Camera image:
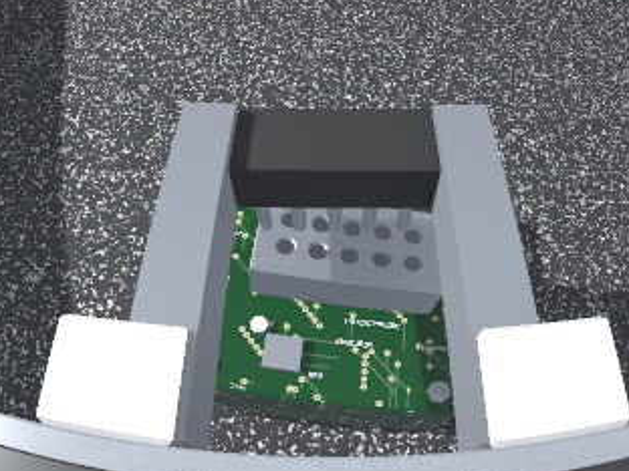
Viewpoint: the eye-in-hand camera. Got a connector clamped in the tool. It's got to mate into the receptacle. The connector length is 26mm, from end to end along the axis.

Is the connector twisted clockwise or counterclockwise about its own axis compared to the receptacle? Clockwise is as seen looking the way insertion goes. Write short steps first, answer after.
Across its leading end, its midline runs from (260, 210) to (407, 211)
Matched to the receptacle, that would run from (261, 205) to (408, 217)
So it's rolled about 5° counterclockwise
So: Counterclockwise
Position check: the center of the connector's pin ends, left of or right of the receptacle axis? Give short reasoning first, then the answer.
Leading end at (334, 212), receptacle at (351, 241)
Gap along the axis ≈ 10.8 mm
Pushed straight in, it lands at (329, 234)
Its miss has a component of 22.5 px left
Scale that way ≈ 3.96 px/mm
Offset = 22.5 / 3.96 = 5.7 mm
So: Left
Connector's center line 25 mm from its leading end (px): (334, 141)
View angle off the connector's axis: 35 degrees
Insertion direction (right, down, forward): [-0.12, 0.70, 0.71]
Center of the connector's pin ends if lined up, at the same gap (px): (357, 219)
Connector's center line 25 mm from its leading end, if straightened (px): (348, 145)
